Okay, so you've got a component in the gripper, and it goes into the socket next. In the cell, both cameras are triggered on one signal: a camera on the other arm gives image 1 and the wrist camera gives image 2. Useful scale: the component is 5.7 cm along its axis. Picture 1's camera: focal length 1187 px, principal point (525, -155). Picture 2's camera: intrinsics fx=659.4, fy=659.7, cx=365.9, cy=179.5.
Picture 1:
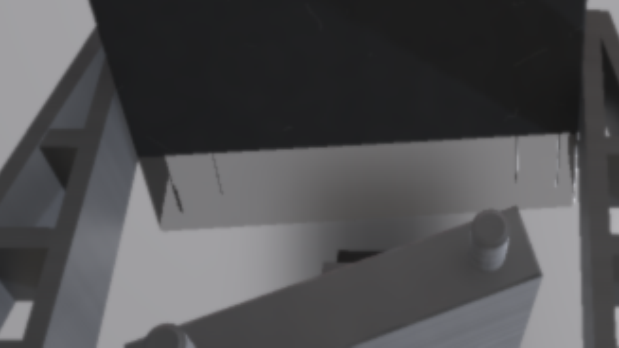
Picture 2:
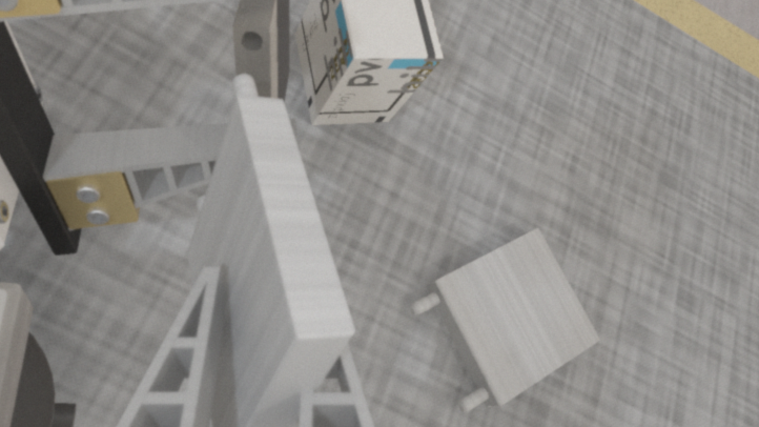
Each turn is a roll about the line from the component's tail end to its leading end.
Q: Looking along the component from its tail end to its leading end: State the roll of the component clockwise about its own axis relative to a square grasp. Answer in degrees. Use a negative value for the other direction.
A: 20

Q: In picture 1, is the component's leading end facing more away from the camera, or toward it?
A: toward
